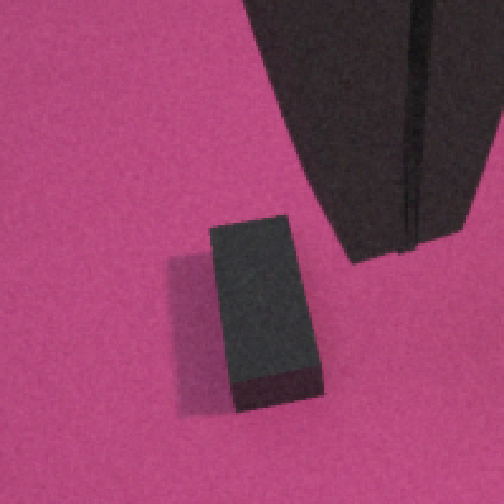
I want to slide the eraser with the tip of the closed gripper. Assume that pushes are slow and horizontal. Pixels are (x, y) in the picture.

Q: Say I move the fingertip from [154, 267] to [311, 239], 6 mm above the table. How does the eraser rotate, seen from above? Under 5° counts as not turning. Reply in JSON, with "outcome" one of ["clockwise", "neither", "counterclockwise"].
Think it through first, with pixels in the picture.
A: In the picture, it goes mostly right.
The center of mass is at [263, 307].
The push's line passes above the center of mass.
Pushing right, above the center of mass, turns it clockwise.
Answer: {"outcome": "clockwise"}
